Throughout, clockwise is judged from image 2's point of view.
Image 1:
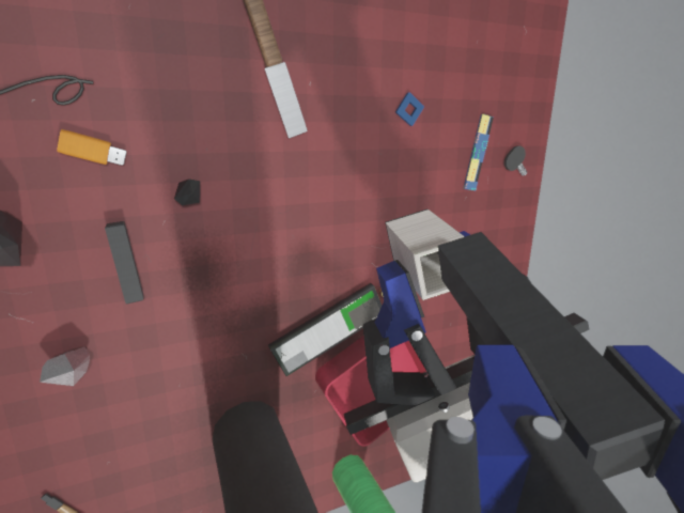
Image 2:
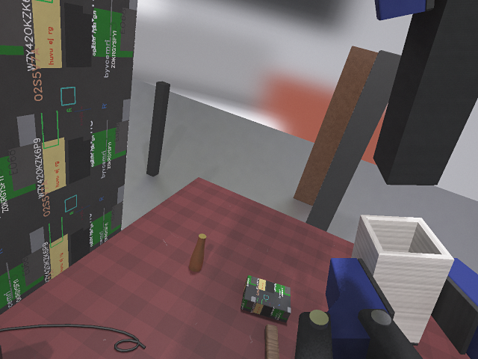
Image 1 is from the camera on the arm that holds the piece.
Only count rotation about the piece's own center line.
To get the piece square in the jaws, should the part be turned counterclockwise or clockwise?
Clockwise
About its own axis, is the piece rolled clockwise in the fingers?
No
